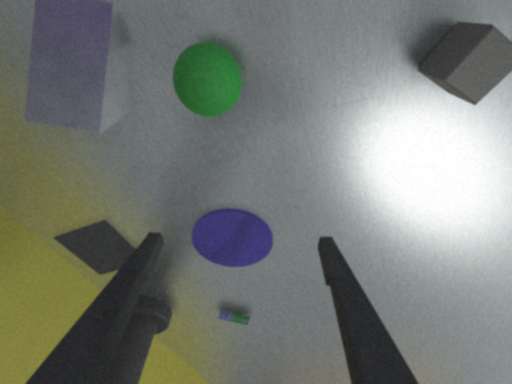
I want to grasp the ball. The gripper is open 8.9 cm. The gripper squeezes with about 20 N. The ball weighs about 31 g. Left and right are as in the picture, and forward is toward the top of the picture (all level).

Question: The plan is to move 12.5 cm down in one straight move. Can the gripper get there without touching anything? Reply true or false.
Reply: false

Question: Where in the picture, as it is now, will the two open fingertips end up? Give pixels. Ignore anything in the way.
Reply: (204, 142) and (295, 144)

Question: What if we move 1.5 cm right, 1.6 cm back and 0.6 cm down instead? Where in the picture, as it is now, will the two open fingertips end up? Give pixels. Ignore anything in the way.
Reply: (195, 249) and (337, 252)

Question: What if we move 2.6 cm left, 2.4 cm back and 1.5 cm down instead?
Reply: (140, 245) and (270, 248)

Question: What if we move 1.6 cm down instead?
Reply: (171, 219) and (313, 222)

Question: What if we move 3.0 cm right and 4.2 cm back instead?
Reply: (221, 281) and (354, 285)
